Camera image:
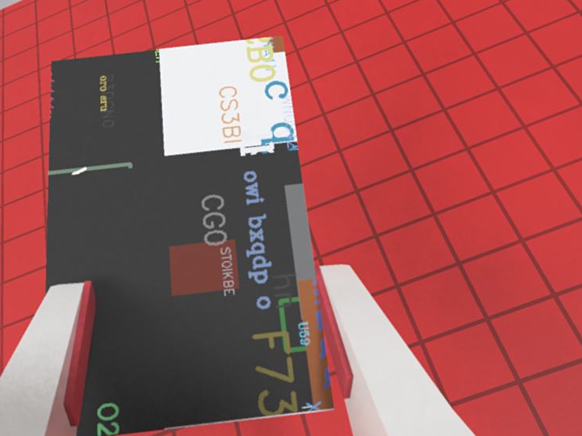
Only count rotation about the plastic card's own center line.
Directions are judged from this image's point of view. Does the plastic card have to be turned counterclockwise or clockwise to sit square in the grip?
Clockwise

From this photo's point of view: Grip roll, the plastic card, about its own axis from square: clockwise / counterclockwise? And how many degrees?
Counterclockwise, 7.1 degrees
